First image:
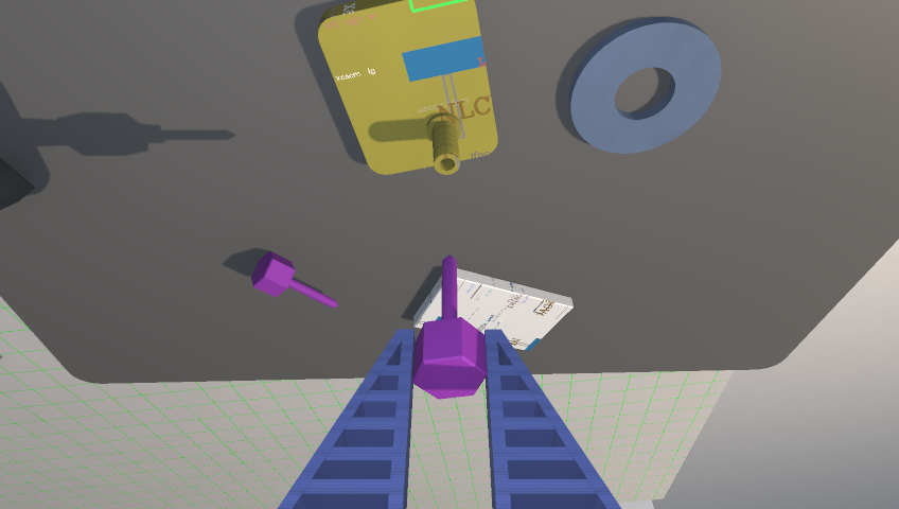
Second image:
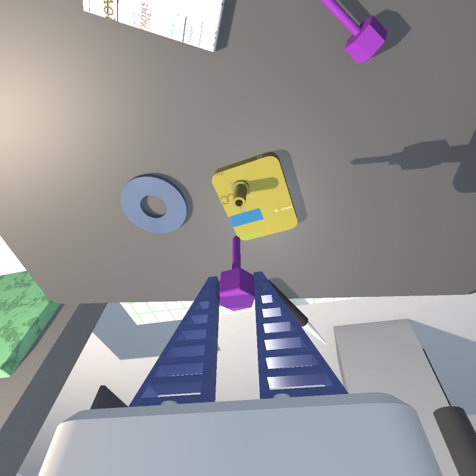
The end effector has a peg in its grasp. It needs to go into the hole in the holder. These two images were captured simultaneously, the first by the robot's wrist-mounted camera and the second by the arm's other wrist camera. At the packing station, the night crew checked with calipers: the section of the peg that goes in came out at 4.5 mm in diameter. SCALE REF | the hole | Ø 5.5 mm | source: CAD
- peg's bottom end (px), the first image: [449, 256]
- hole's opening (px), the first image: [447, 164]
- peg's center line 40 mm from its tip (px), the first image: [449, 363]
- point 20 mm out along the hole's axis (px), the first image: [450, 203]
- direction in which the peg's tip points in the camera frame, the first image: [0.00, -0.68, 0.74]
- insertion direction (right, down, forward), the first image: [-0.05, -0.74, 0.67]
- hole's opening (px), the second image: [239, 202]
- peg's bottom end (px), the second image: [236, 236]
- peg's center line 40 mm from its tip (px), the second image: [236, 292]
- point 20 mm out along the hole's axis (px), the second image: [237, 218]
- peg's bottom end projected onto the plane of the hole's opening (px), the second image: [240, 200]
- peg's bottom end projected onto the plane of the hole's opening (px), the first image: [443, 169]
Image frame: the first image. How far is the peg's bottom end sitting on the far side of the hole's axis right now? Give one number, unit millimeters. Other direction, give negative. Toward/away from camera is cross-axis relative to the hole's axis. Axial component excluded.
2
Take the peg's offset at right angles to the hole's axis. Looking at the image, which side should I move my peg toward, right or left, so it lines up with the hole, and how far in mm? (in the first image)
Right, 1 mm
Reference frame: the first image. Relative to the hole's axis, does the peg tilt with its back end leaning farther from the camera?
no
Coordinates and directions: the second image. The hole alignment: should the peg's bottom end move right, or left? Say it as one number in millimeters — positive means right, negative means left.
-1
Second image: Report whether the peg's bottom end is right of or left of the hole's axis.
right
